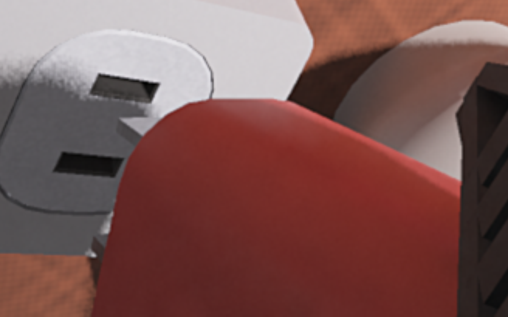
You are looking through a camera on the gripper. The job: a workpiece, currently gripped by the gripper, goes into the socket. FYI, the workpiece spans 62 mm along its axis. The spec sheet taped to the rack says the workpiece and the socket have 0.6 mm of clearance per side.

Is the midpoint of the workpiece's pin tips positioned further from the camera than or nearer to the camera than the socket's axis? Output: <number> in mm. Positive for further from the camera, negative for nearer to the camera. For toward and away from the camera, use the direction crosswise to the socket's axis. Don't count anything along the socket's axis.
-3.2
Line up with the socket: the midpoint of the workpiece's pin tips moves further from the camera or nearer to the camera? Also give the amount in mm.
3.2 mm further
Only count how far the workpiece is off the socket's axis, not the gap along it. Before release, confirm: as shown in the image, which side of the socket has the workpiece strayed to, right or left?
Right
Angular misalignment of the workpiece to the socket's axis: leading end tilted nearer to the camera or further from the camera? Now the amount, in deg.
21.1 deg further
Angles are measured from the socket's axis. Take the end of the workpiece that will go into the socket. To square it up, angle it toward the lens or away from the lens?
Toward the lens
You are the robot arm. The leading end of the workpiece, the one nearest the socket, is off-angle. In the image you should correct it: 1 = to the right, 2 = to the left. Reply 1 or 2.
1
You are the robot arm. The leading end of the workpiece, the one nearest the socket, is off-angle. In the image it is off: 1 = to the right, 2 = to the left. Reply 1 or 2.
2
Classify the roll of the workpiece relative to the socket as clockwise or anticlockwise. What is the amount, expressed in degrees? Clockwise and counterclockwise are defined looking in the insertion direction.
3.2 deg anticlockwise
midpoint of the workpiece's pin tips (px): [130, 179]
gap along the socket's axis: 12.6 mm
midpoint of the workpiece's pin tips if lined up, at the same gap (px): [111, 204]
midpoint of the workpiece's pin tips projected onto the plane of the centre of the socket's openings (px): [123, 105]
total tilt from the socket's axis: 28.7 deg
